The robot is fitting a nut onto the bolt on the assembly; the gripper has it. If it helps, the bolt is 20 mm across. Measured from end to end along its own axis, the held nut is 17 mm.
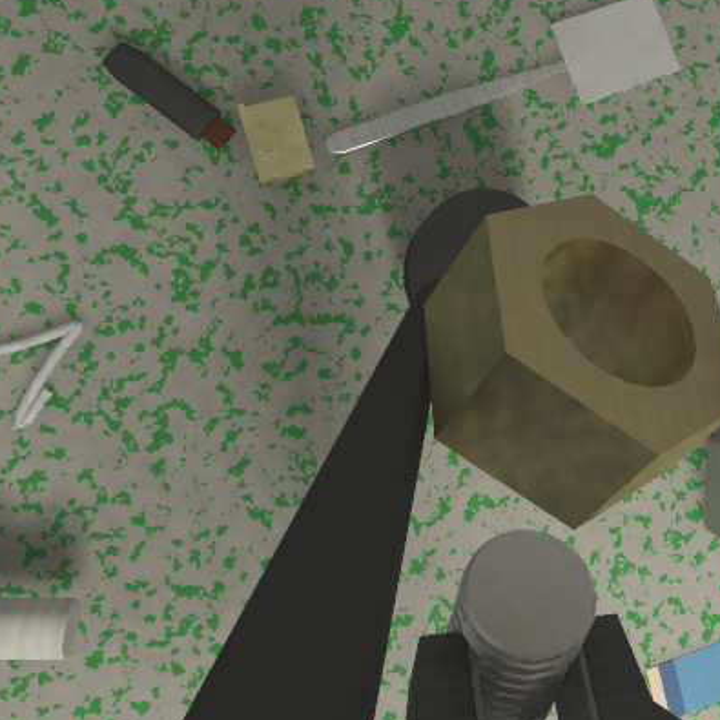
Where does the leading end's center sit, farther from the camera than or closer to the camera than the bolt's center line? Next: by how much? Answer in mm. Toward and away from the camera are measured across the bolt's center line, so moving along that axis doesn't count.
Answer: farther, 6.3 mm
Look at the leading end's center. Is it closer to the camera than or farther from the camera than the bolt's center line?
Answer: farther
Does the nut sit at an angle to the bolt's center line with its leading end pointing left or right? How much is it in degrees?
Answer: left, 18°
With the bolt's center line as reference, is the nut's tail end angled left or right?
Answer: right
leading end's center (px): x=547, y=389
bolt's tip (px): x=530, y=588
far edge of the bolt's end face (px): x=548, y=534
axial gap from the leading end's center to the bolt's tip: 33.8 mm
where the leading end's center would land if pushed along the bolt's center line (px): x=501, y=535
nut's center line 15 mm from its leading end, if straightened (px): x=574, y=305
